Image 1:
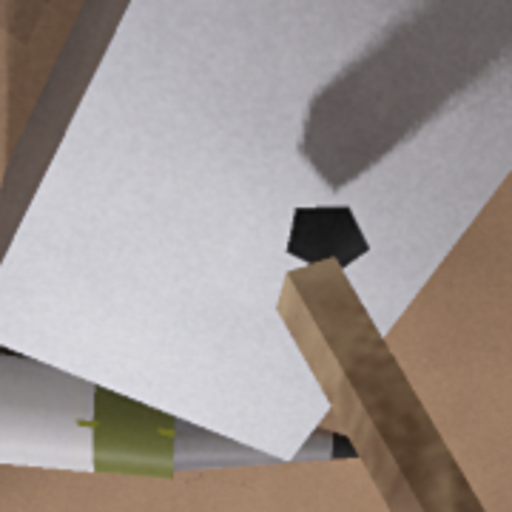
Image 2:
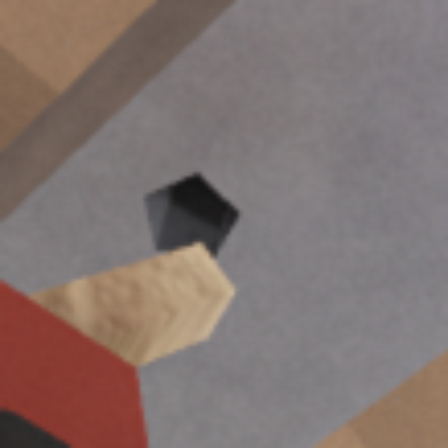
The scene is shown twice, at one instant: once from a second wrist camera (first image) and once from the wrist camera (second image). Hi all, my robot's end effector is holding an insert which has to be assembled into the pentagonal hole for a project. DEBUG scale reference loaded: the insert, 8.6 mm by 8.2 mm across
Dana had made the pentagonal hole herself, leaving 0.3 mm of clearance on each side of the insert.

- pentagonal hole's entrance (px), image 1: (326, 238)
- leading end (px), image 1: (313, 287)
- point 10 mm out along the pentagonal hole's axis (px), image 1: (330, 292)
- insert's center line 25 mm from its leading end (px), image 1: (420, 473)
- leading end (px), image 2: (189, 290)
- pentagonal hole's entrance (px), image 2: (189, 218)
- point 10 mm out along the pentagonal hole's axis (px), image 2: (175, 268)
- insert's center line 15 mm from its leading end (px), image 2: (111, 318)
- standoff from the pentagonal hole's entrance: 11 mm
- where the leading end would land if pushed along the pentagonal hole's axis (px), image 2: (204, 234)
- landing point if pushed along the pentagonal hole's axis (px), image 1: (310, 228)
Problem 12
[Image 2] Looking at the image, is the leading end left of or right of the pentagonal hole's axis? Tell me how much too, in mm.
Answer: right, 2 mm
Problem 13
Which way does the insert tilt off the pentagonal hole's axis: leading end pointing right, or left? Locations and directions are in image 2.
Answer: right
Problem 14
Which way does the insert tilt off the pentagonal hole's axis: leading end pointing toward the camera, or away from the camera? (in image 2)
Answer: away
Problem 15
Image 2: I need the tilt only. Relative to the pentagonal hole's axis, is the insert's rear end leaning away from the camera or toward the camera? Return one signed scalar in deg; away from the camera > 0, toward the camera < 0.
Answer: -14
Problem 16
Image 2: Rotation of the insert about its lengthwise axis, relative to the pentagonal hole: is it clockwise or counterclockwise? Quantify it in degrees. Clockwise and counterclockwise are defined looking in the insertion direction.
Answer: 0°
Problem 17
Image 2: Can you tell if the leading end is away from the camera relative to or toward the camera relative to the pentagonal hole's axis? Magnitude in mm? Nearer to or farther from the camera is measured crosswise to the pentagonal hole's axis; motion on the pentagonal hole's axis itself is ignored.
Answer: away, 1 mm
